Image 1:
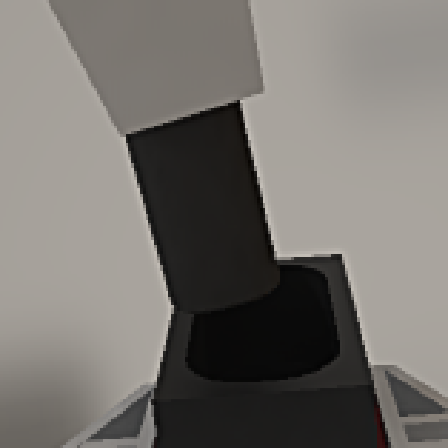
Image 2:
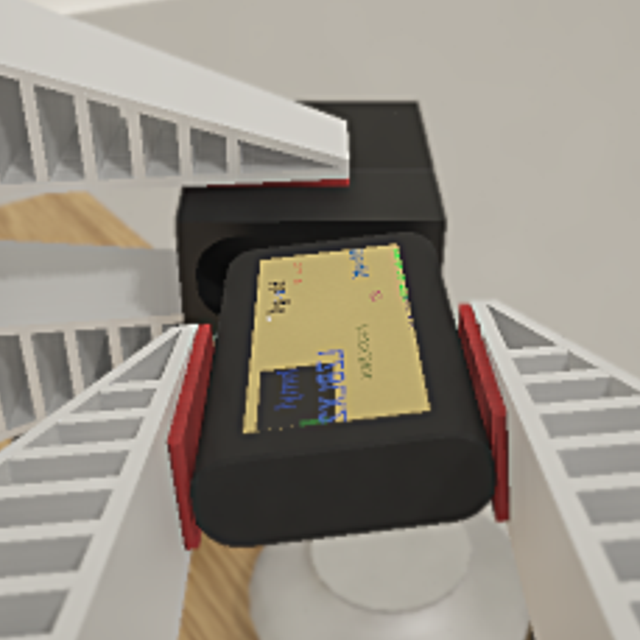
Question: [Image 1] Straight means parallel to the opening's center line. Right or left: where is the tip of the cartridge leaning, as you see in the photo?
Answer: right
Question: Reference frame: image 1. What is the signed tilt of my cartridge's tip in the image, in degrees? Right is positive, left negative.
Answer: 8°
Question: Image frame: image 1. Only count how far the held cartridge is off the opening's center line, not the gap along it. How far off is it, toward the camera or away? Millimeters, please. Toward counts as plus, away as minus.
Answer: -4 mm
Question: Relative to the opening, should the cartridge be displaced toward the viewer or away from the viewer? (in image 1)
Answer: Toward the viewer
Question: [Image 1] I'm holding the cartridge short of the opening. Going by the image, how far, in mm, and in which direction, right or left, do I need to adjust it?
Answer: 5 mm, right
